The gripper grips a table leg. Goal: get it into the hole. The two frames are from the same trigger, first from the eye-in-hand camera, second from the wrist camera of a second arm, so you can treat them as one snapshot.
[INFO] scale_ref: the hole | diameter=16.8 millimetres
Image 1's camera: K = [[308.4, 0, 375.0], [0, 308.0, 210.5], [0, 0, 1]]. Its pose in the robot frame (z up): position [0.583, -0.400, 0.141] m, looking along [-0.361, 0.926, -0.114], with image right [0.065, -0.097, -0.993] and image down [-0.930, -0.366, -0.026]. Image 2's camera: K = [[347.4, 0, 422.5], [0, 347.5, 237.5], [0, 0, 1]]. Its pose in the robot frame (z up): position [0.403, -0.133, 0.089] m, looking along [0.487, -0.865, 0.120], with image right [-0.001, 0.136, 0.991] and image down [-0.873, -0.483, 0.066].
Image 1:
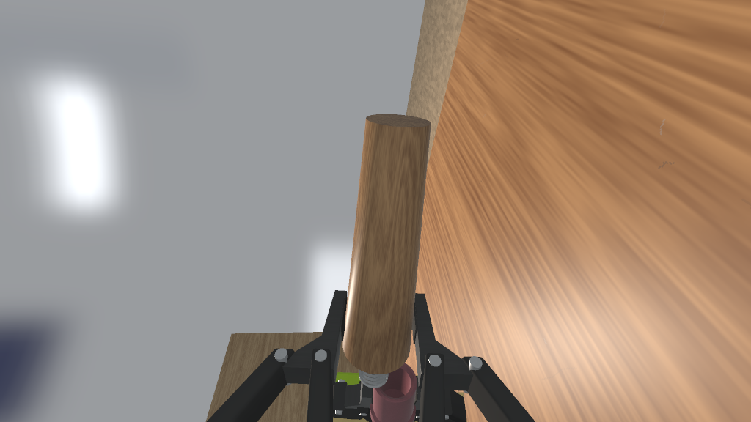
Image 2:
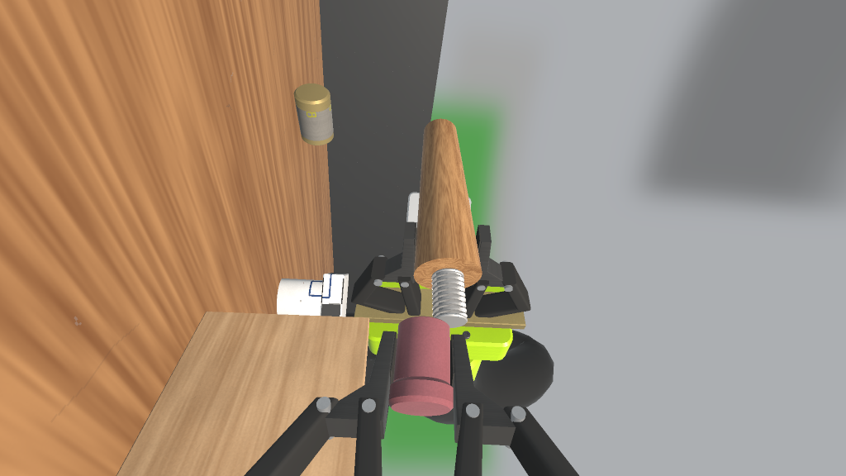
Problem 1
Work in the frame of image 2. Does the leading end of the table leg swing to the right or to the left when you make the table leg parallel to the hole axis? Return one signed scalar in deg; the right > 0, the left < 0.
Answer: -3

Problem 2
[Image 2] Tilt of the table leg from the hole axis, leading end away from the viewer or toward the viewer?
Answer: away

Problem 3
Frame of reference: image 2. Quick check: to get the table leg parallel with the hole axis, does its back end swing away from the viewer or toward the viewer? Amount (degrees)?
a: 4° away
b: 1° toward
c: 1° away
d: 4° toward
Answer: a
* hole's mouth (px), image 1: [395, 379]
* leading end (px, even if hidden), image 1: [373, 374]
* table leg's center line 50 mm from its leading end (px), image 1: [380, 302]
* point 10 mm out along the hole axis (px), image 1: [396, 368]
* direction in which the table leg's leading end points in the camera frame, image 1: [-0.07, 0.89, 0.45]
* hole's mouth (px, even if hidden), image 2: [424, 327]
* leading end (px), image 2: [450, 322]
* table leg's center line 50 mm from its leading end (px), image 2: [445, 231]
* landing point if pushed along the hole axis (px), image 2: [450, 327]
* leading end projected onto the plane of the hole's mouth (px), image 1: [373, 377]
